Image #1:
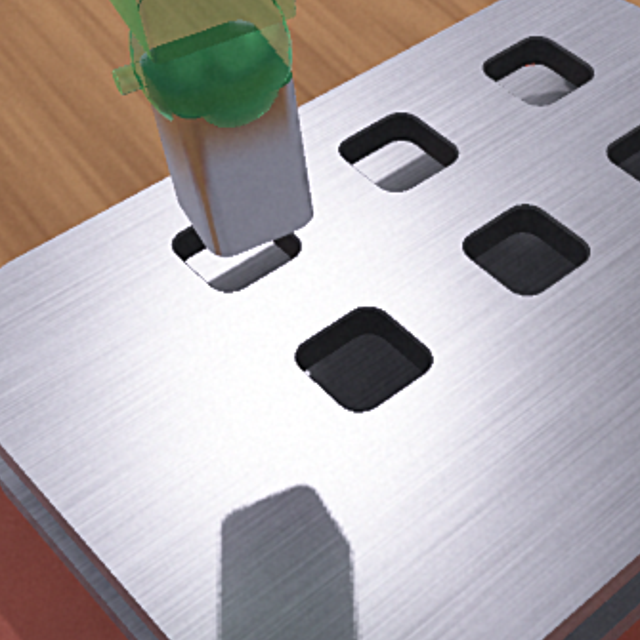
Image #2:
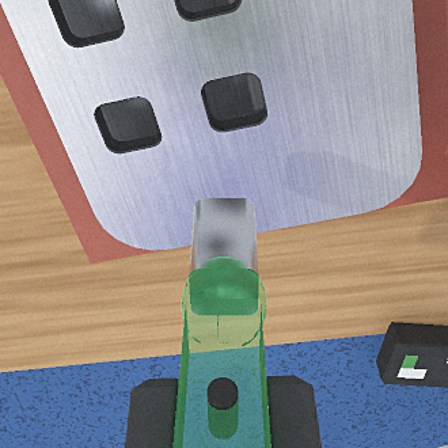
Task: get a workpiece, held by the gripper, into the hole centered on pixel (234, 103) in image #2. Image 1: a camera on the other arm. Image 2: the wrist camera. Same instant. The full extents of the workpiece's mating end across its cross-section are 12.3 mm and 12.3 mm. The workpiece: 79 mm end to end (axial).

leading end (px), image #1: (246, 209)
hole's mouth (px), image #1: (363, 357)
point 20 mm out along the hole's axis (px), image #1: (358, 250)
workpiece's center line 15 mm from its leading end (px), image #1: (223, 103)
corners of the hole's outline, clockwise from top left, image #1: (287, 354), (369, 301), (439, 360), (357, 418)
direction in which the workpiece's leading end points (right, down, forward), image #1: [0.00, 0.62, 0.78]
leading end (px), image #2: (224, 219)
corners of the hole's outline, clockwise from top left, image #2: (199, 84), (256, 71), (268, 121), (213, 133)
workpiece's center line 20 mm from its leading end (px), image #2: (224, 295)
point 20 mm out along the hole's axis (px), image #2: (237, 146)
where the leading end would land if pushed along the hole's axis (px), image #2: (223, 144)
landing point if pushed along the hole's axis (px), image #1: (270, 376)
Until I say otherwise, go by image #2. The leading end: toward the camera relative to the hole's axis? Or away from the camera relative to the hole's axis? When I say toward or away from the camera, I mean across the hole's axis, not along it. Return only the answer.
away
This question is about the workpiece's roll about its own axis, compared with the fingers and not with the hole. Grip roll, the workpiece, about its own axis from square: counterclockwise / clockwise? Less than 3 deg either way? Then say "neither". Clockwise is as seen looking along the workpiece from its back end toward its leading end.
neither
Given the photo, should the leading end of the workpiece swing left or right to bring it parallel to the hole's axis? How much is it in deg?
1 deg left
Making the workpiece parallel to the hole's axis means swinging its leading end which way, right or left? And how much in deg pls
1 deg left
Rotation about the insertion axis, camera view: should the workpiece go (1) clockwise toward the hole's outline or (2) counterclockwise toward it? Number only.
2
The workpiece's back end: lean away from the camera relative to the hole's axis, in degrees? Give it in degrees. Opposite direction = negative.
3
